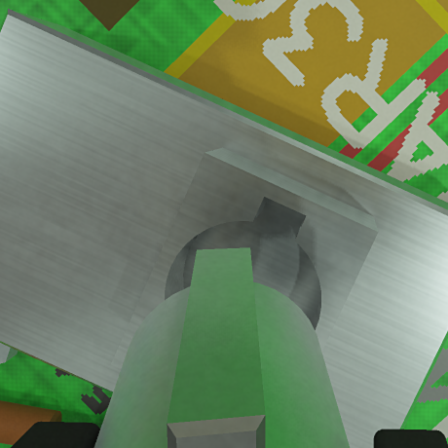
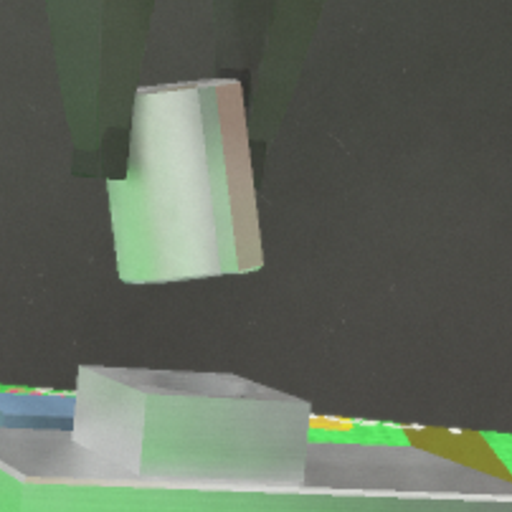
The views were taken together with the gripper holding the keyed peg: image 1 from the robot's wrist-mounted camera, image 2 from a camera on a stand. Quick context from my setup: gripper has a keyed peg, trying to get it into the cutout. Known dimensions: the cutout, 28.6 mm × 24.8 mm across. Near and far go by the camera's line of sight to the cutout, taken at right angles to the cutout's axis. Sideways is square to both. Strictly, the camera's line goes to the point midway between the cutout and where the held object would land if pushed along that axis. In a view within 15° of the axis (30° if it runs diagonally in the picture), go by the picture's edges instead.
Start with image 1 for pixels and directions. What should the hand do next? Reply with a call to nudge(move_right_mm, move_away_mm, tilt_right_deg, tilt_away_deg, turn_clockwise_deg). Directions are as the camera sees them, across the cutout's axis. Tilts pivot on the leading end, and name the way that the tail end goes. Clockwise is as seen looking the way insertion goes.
nudge(-2.1, -1.6, -13, -1, 24)
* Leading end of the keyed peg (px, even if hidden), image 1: (225, 367)
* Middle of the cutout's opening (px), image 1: (242, 299)
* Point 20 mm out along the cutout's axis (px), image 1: (214, 351)
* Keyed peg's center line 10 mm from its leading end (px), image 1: (224, 419)
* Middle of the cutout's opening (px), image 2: (191, 383)
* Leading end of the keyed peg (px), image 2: (187, 272)
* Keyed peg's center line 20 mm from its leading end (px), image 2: (173, 159)
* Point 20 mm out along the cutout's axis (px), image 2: (202, 269)
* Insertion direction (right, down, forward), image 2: [-0.09, 1.00, 0.00]
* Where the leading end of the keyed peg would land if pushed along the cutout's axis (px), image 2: (177, 381)
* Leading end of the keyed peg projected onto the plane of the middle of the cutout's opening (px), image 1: (250, 314)

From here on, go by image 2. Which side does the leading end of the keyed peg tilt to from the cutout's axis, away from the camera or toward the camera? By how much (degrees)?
Away, 3 degrees

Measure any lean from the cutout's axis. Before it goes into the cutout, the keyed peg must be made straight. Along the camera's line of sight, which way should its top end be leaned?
Away from the camera
